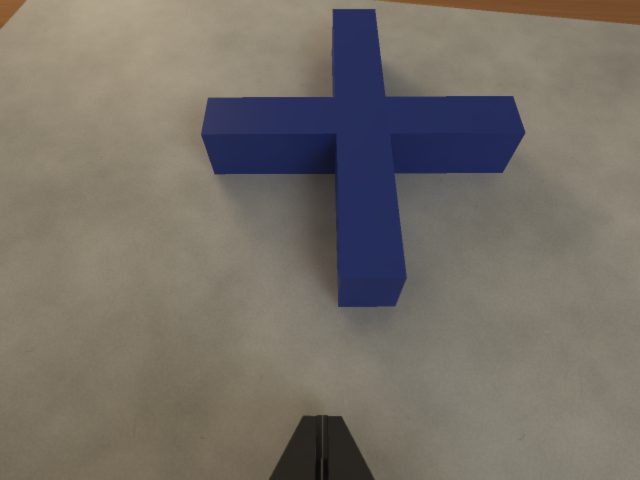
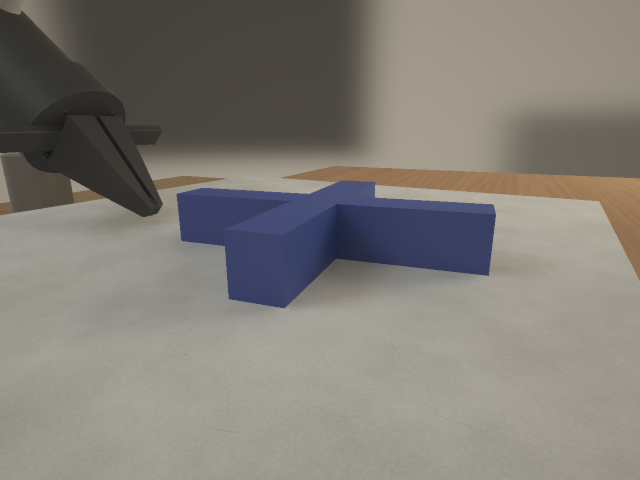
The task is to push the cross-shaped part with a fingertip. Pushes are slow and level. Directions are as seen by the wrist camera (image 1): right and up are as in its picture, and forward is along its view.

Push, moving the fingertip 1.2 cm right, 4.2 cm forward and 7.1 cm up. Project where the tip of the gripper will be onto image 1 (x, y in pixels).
[351, 212]

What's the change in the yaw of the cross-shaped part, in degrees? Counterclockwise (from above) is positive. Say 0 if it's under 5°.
0

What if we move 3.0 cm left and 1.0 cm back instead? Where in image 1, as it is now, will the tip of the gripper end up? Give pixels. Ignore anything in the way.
[220, 440]

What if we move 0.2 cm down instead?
[322, 431]
